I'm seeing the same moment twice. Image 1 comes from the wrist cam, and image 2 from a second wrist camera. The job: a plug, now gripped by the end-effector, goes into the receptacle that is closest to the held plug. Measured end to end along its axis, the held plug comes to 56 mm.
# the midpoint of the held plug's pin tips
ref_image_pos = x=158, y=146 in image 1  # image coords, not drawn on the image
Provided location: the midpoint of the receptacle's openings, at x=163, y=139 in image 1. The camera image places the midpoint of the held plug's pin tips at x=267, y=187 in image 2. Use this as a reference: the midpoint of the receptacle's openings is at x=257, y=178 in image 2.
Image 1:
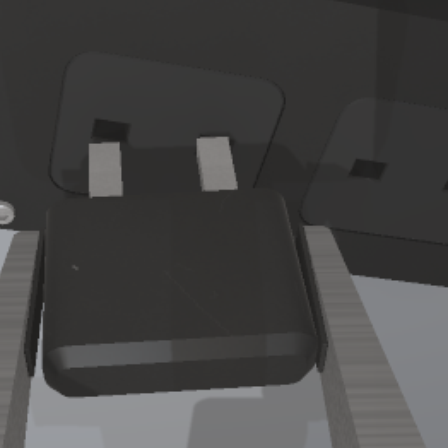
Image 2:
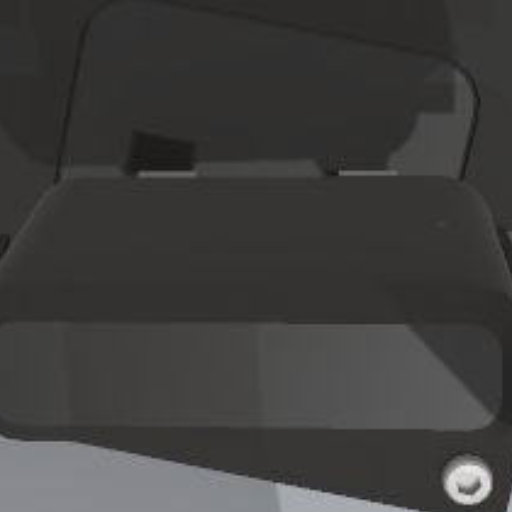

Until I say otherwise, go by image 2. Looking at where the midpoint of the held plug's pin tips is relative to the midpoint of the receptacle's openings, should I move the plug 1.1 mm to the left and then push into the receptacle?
No. Tilt the plug's tail end 2° to the right and 3° further from the camera, pivoting on its tip. Roll it 13° clockwise, as seen from its tail end. Then make that move, and push it straight in.
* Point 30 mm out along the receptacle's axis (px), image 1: x=168, y=238
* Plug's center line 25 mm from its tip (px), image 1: x=167, y=234
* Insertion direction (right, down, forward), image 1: [-0.02, -0.70, 0.72]
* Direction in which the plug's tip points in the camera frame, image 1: [-0.06, -0.74, 0.67]
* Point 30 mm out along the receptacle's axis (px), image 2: x=256, y=275
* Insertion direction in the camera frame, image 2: [0.06, -0.24, 0.97]
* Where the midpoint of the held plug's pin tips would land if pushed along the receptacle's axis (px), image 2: x=267, y=180
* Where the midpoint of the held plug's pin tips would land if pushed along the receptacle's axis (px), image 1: x=157, y=138
